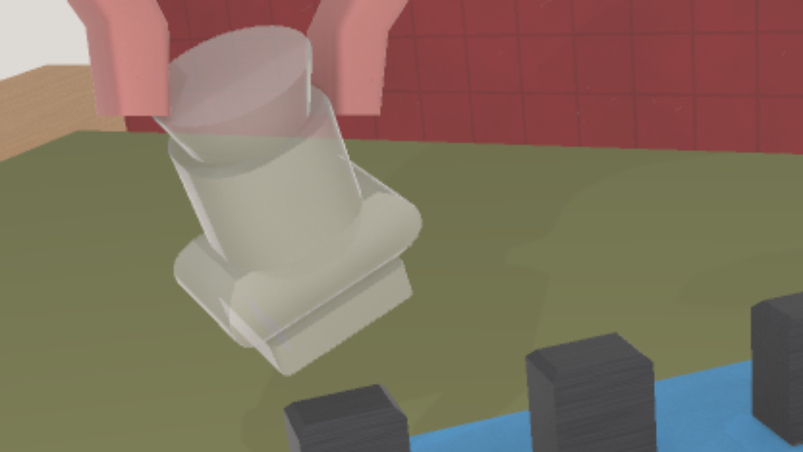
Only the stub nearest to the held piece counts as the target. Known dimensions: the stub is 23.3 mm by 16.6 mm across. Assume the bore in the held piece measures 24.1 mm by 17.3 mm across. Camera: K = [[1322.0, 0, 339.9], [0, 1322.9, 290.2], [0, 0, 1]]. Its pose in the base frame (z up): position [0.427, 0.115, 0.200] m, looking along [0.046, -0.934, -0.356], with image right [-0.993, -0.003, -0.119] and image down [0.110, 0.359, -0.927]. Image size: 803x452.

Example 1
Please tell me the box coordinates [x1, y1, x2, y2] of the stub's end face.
[292, 383, 394, 426]
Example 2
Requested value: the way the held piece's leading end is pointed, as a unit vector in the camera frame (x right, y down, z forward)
[0.28, 0.73, 0.62]
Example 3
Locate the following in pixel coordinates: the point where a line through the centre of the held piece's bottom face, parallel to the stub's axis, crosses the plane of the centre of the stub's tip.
(329, 377)
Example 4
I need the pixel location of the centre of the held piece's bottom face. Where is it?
(320, 307)
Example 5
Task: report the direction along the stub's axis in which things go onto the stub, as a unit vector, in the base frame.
[0.00, 0.00, -1.00]
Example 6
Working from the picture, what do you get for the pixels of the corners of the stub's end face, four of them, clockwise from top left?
(292, 402), (378, 383), (394, 406), (305, 426)
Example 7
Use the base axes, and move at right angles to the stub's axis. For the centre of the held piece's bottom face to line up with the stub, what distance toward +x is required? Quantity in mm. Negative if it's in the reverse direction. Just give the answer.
-3
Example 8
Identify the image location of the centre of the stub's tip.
(342, 404)
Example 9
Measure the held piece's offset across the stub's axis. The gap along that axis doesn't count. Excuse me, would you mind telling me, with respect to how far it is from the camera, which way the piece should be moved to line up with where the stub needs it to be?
Nearer the camera
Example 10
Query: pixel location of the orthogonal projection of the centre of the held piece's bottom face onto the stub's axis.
(333, 331)
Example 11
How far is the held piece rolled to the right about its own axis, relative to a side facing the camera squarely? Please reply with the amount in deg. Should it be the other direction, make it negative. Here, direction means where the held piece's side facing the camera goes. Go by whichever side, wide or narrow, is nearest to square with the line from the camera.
18
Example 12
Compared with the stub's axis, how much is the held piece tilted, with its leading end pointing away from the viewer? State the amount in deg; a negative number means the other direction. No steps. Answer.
18
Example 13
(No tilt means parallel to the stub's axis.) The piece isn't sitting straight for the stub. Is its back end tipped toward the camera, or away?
Toward
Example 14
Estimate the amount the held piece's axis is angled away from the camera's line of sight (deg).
51 degrees
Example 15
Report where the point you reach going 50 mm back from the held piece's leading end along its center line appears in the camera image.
(247, 122)
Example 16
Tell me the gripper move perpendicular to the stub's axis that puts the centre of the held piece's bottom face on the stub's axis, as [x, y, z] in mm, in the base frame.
[-3.0, 14.5, 0.0]
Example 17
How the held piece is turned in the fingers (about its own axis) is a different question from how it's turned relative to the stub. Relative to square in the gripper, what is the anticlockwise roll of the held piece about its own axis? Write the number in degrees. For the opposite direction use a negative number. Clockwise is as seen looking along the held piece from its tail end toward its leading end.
6
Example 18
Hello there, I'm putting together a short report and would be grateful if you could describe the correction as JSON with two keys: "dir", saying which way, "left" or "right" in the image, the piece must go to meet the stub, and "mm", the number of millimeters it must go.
{"dir": "right", "mm": 2}
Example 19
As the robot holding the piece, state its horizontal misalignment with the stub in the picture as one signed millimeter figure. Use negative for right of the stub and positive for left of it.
+2 mm
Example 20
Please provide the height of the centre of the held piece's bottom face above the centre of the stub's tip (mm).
17 mm
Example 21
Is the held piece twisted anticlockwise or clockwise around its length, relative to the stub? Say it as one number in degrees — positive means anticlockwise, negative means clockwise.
15
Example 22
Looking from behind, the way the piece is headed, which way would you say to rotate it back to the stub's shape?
Clockwise.
